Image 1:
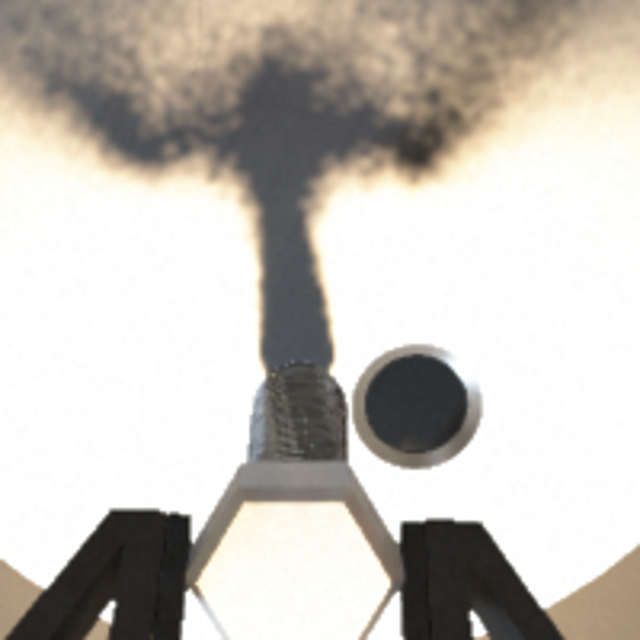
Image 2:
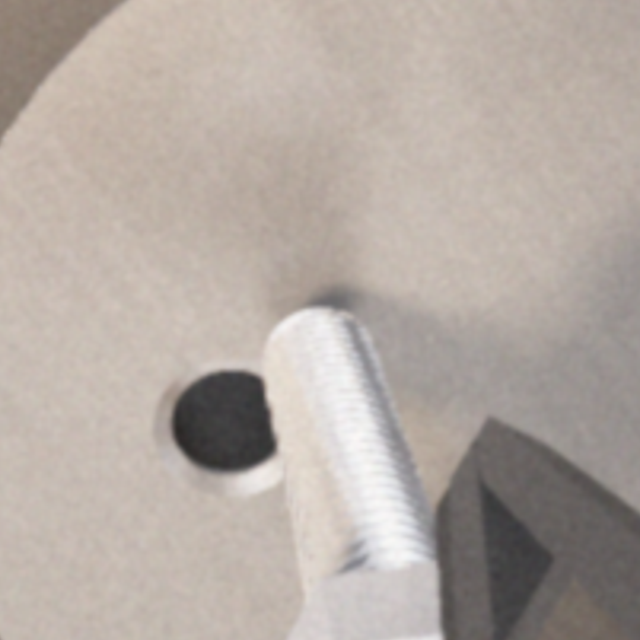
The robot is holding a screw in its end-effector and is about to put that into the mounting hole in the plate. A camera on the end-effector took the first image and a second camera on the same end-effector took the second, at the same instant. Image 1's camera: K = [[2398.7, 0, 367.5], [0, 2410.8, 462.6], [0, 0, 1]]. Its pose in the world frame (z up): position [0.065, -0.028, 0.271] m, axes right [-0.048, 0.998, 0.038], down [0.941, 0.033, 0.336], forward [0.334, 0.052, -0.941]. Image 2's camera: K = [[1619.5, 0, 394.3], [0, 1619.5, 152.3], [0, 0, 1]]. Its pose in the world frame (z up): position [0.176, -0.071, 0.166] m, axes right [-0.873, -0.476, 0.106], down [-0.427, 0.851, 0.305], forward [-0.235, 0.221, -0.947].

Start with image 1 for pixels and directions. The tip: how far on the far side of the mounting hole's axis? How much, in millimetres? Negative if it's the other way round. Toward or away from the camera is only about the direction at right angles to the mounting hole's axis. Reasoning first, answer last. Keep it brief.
Image 1: tip at (299, 407), mounting hole at (416, 407)
Image 2: tip at (318, 359), mounting hole at (230, 428)
Let g be the gap along the axis, d the offset away from image 1's camera, and s the offset to the right in image 1
s ≈ -12.0 mm
In image 1 it looks -2.1 mm out along the axis: 0.32 g + 0.95 d + 0.07 s = -2.1
In image 2 it looks -5.5 mm out along the axis: 0.46 g - 0.29 d + 0.84 s = -5.5
Solving: g = 7.5 mm, d = -3.9 mm
=> -3.9
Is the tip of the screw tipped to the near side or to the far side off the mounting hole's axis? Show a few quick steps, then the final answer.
Tip at (299, 407)
50 mm back along its center line: (294, 571)
If it were straight, that would be at (306, 599)
The difference has a component of 28.8 px to the near side
At about 11.35 px/mm, that's 28.8 / 11.35 = 2.5 mm
Its rear end leans asin(2.5 / 50) = 3° that way, so its tip points to the far side
=> far side
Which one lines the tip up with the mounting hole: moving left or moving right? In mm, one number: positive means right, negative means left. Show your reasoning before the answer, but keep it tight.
Tip at (299, 407), mounting hole at (416, 407)
Gap along the axis ≈ 7.4 mm
Pushed straight in, it lands at (299, 384)
Its miss has a component of 114.6 px left
Scale that way ≈ 9.53 px/mm
Offset = 114.6 / 9.53 = 12.0 mm
=> 12.0
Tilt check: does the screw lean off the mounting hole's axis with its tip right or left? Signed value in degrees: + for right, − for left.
1
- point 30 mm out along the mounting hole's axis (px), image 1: (435, 508)
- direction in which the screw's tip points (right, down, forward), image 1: [-0.02, -0.29, 0.96]
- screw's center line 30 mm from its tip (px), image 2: (369, 546)
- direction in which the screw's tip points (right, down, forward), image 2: [-0.16, -0.31, 0.94]
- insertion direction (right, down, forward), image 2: [-0.11, -0.30, 0.95]
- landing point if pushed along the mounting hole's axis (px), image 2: (313, 324)
